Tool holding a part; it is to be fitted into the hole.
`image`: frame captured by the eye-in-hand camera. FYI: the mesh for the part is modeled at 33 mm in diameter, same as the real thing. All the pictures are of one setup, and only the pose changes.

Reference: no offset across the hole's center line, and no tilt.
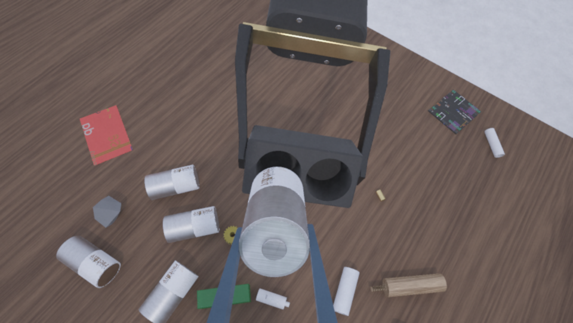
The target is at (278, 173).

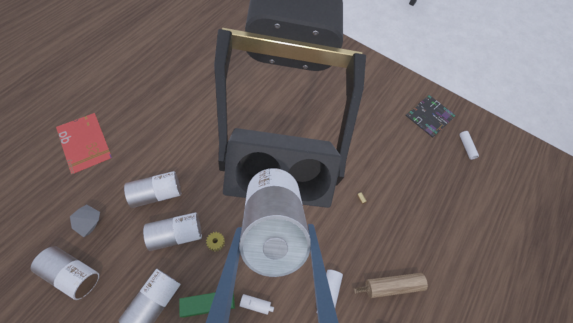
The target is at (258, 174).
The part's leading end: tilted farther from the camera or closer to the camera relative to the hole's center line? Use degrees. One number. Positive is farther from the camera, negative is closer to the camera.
0
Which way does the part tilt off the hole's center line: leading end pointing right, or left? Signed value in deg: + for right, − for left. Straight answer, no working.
0

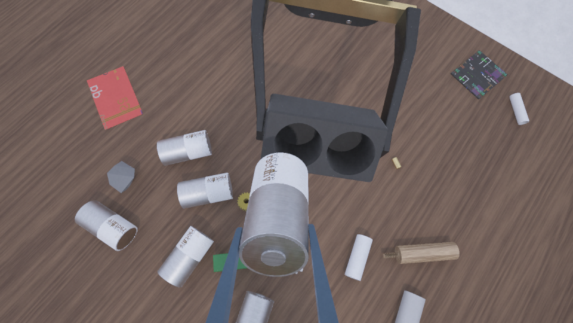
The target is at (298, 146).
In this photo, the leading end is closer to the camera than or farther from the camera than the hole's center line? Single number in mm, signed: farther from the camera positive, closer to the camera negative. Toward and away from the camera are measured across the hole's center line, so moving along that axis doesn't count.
5
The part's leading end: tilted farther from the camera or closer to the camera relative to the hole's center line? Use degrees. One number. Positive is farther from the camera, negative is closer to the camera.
-9
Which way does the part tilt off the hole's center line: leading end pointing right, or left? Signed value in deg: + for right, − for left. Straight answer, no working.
2

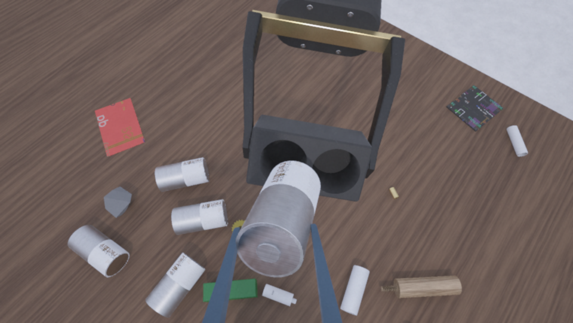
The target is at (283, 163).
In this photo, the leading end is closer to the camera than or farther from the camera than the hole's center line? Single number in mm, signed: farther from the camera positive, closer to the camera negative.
3
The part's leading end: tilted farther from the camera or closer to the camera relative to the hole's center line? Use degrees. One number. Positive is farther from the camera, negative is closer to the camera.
-8
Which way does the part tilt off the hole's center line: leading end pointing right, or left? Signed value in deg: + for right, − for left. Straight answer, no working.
9

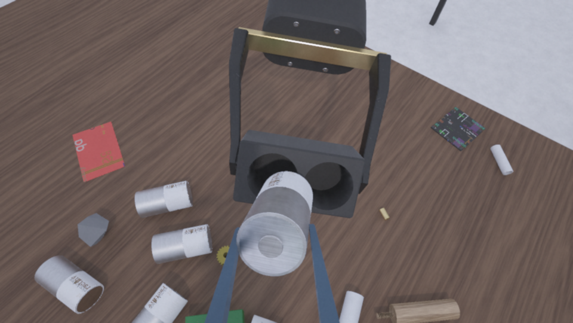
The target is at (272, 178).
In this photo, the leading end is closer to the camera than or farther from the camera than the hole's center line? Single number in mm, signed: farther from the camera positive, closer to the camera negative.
8
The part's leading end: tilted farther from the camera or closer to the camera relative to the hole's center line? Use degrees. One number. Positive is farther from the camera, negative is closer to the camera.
-1
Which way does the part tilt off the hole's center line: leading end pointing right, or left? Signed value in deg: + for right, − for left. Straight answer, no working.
7

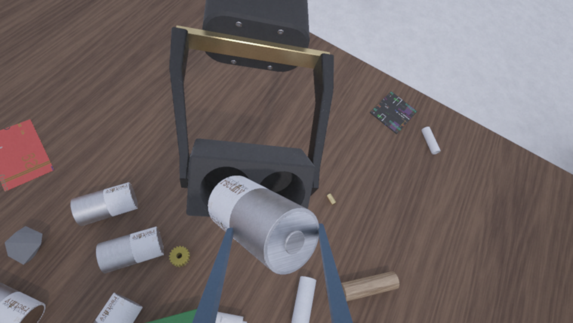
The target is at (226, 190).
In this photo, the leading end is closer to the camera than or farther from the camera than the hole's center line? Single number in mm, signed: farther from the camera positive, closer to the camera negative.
0
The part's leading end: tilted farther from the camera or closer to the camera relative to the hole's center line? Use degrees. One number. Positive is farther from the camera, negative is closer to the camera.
5
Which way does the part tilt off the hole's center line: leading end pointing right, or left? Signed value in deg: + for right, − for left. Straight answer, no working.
-26

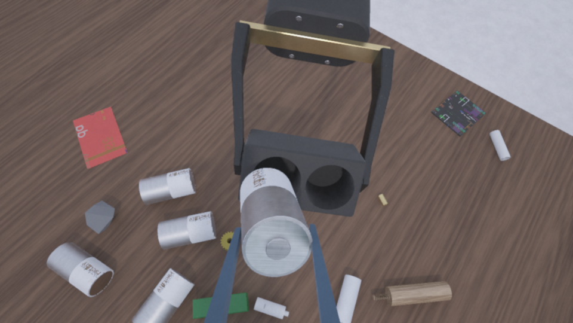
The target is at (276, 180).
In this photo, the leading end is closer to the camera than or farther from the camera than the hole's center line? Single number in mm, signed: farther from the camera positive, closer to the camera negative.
2
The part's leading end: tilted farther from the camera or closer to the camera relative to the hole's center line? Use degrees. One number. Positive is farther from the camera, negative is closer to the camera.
2
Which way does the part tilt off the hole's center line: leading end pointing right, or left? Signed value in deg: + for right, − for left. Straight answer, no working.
-8

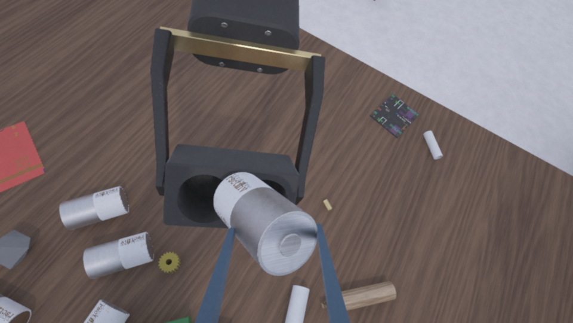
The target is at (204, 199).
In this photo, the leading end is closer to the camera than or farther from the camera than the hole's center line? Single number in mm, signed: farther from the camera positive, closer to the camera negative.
-6
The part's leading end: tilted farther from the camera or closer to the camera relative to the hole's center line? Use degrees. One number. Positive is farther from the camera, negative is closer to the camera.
5
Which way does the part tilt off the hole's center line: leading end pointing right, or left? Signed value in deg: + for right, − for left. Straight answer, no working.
-21
